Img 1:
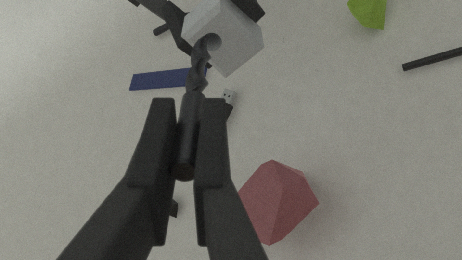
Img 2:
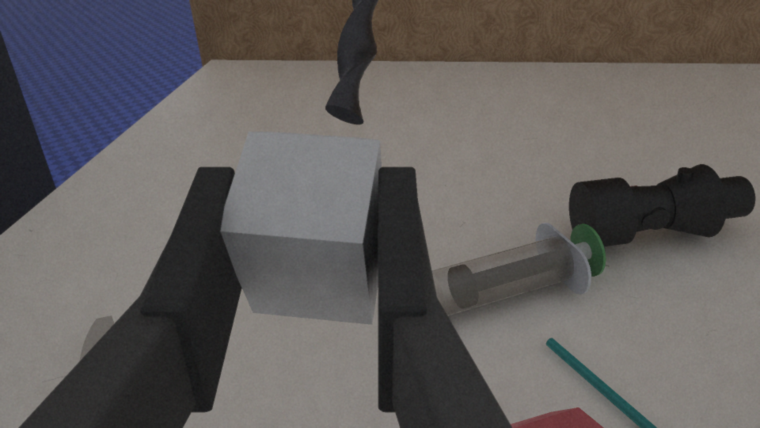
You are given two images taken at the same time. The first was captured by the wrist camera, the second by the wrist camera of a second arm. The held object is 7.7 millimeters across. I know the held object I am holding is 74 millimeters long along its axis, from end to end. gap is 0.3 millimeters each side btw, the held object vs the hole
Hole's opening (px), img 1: (211, 42)
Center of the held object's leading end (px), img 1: (202, 44)
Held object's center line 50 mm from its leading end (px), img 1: (191, 117)
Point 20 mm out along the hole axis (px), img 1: (210, 66)
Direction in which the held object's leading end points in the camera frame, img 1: [0.01, -0.60, 0.80]
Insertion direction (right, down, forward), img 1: [-0.02, -0.62, 0.78]
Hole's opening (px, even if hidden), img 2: (337, 162)
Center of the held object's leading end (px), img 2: (344, 115)
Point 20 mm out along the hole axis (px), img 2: (353, 83)
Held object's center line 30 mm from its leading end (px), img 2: (366, 3)
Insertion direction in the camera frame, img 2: [-0.13, 0.82, -0.56]
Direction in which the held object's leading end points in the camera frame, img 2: [-0.12, 0.84, -0.53]
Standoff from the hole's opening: 7.6 mm
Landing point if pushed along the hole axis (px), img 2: (337, 147)
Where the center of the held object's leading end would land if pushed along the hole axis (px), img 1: (203, 35)
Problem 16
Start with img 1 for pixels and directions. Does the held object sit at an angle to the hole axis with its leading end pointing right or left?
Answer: Right
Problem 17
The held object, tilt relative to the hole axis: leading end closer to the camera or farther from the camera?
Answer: Farther
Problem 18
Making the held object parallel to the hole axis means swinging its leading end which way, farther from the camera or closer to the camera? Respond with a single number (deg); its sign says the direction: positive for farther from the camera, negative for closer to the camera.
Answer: -2
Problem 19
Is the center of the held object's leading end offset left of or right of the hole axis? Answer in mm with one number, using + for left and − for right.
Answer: 3.5
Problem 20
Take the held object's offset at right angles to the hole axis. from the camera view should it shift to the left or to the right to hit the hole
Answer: to the right
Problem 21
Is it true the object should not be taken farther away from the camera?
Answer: No
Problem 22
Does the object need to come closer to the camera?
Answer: No.
